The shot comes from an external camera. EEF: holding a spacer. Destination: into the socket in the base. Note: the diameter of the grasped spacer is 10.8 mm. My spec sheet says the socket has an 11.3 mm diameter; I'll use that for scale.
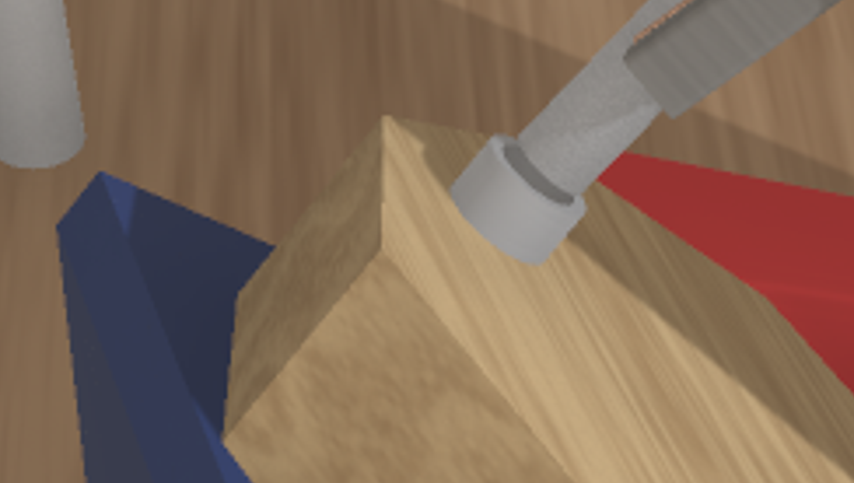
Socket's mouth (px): (538, 174)
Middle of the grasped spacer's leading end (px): (550, 164)
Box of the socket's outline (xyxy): [502, 144, 573, 205]
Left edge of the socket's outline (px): (504, 146)
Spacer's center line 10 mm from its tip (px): (603, 109)
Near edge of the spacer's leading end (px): (542, 174)
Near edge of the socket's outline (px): (529, 185)
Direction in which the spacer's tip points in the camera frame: [-0.67, 0.70, 0.25]
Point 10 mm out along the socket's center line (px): (587, 116)
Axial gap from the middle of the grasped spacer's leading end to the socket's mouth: 1.2 mm
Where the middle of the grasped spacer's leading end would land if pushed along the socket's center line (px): (544, 171)
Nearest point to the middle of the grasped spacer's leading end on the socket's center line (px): (544, 167)
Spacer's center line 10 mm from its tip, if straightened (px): (599, 105)
